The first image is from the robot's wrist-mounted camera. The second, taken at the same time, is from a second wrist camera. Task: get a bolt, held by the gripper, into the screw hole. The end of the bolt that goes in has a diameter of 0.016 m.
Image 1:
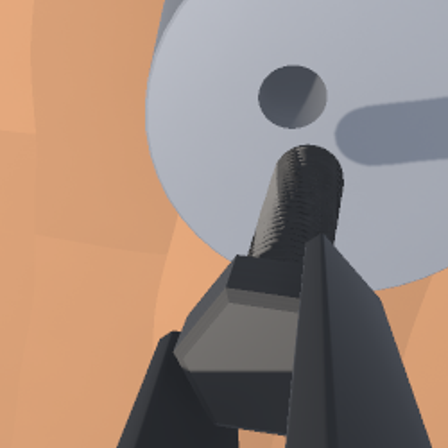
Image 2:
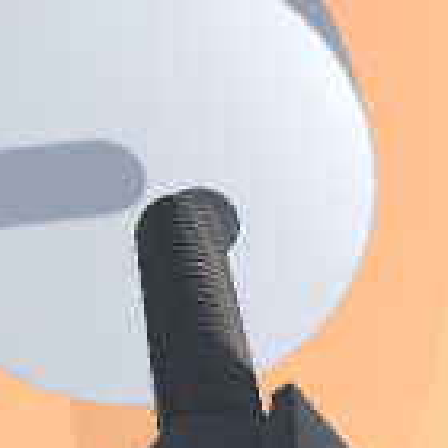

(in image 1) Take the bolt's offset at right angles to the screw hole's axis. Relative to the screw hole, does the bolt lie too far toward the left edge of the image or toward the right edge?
It lies too far toward the right edge.
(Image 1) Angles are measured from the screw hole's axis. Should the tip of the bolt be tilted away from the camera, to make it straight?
No
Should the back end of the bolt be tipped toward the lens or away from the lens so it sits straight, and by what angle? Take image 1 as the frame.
Away from the lens, 8°
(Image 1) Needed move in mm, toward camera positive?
9.1 mm
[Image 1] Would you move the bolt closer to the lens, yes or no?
Yes
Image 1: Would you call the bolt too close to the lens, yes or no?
No
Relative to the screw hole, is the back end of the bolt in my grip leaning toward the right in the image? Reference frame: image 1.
No
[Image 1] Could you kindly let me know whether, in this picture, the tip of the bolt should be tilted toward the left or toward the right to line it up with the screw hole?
The tip should be tilted toward the left.
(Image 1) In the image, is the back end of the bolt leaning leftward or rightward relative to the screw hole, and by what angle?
Leftward, 7°
